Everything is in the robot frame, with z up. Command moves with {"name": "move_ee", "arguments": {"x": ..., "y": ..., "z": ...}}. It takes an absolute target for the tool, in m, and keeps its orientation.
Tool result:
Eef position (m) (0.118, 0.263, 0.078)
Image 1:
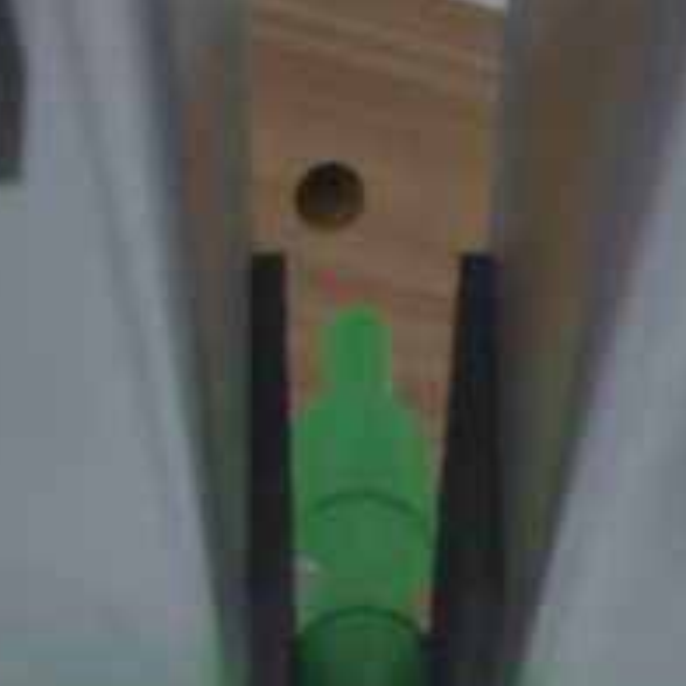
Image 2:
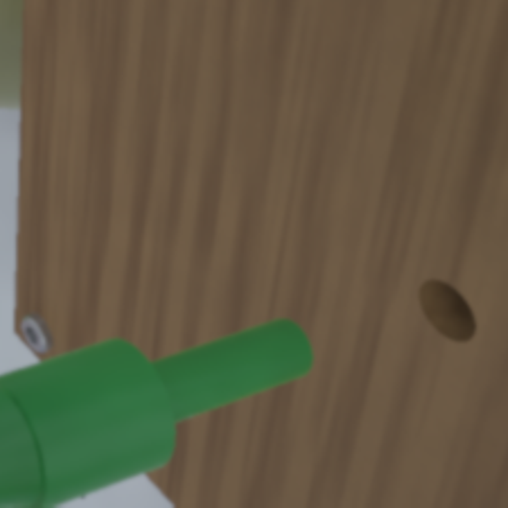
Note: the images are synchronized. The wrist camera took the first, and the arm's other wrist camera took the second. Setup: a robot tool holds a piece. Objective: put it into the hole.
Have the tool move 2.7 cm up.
{"name": "move_ee", "arguments": {"x": 0.118, "y": 0.263, "z": 0.105}}
